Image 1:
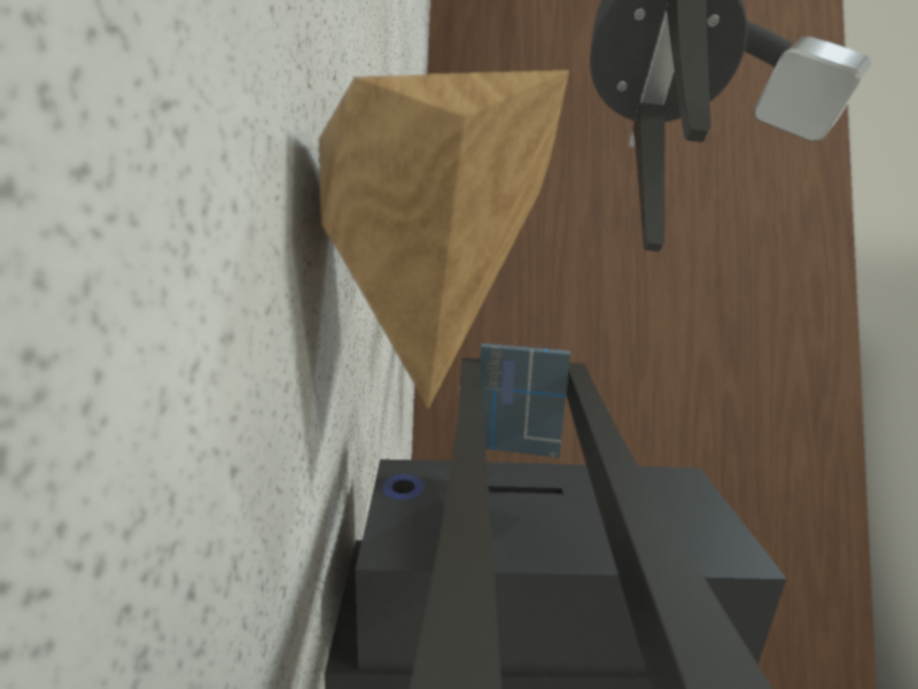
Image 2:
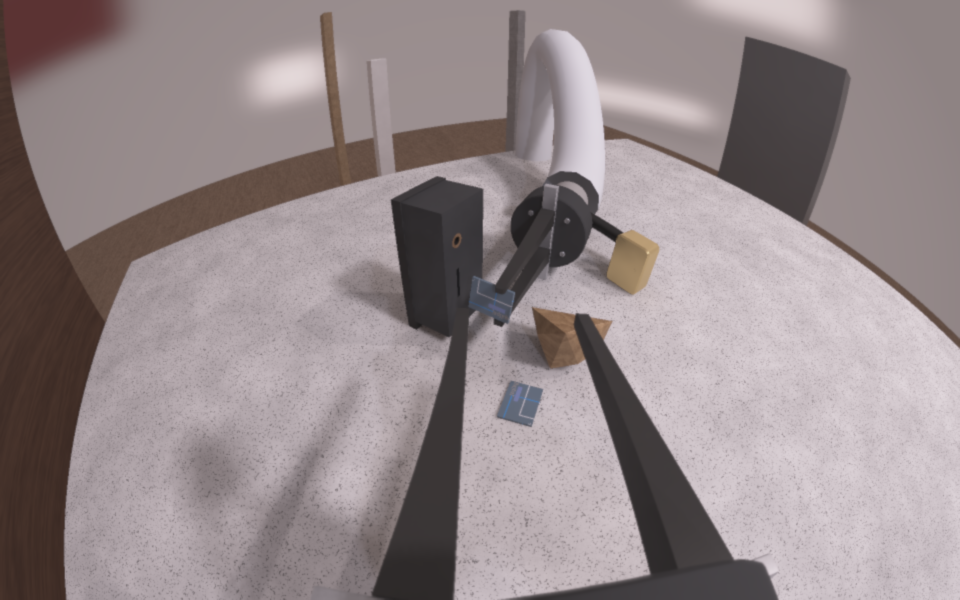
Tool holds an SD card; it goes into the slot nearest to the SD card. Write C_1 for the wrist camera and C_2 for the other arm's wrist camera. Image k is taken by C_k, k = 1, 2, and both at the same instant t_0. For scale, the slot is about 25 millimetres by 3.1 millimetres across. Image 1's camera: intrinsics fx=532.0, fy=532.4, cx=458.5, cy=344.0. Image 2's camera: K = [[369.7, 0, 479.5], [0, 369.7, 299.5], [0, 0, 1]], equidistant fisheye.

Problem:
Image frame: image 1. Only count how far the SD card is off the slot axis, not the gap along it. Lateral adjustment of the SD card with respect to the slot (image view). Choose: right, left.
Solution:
Right

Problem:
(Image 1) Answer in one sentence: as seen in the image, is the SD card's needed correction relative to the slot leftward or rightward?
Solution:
Its needed correction is rightward.

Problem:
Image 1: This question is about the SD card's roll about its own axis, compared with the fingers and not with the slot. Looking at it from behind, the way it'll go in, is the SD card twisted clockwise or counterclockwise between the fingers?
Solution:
clockwise

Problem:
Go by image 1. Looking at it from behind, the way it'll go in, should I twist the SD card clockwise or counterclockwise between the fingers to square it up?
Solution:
counterclockwise

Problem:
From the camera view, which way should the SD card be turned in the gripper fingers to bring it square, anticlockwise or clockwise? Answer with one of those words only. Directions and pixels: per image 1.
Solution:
anticlockwise

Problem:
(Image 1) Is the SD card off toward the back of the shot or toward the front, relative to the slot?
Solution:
Toward the back

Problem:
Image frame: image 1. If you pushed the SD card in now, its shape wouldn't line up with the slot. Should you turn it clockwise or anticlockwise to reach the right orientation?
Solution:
Turn it anticlockwise.

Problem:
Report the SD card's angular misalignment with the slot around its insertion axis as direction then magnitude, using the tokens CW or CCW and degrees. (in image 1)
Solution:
CW 12
